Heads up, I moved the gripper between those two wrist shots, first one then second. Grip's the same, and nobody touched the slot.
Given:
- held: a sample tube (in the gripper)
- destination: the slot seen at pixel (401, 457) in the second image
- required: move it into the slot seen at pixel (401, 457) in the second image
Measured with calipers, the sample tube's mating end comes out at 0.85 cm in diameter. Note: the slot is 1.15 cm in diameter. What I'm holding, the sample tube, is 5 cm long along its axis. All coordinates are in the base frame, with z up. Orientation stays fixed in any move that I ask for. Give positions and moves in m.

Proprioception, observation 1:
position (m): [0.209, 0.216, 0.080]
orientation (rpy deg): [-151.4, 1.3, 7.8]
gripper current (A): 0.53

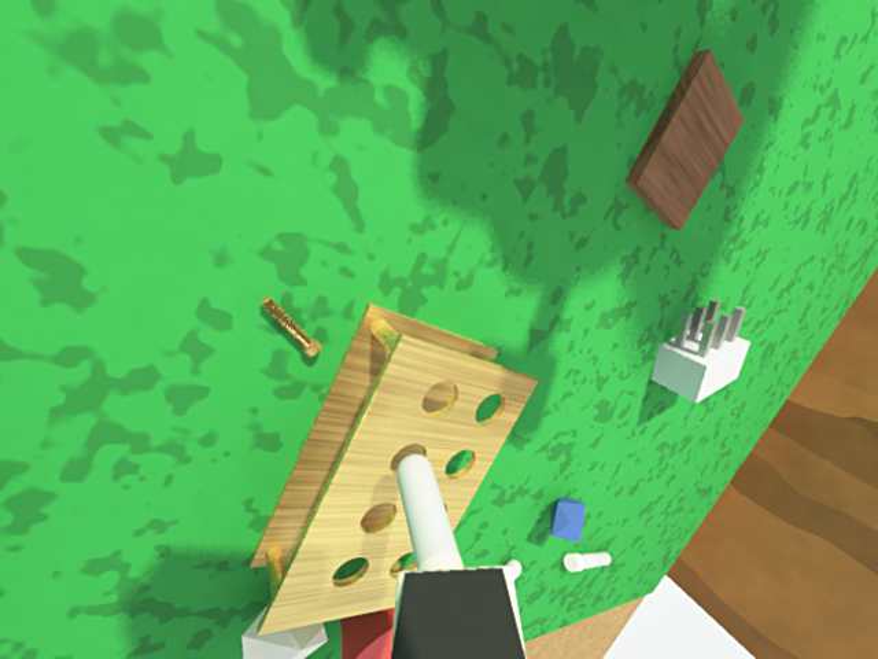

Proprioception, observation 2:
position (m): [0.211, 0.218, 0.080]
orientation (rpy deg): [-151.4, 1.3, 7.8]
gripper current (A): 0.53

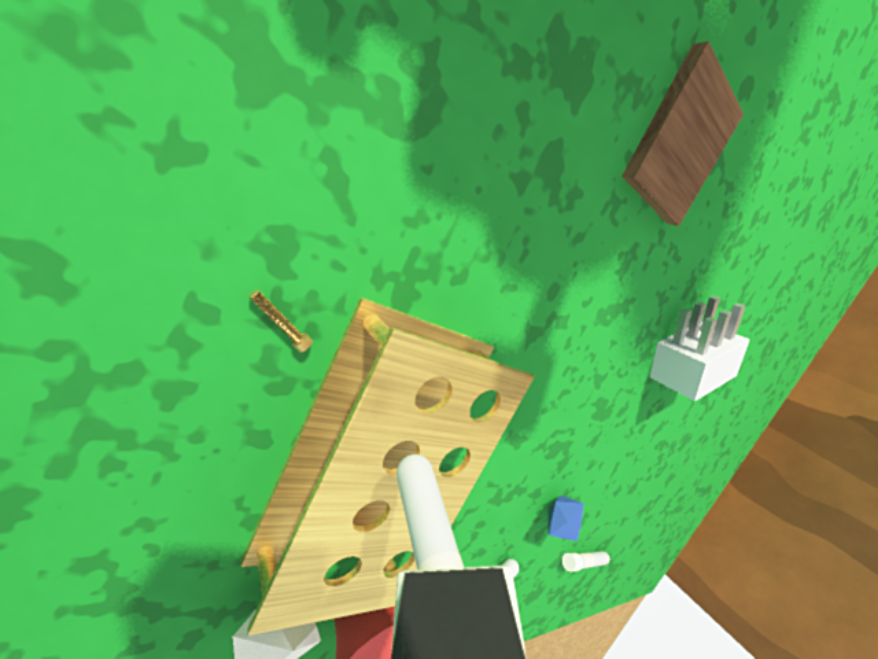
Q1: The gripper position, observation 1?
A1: [0.209, 0.216, 0.080]
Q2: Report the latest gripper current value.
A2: 0.53 A
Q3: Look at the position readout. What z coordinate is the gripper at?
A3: 0.080
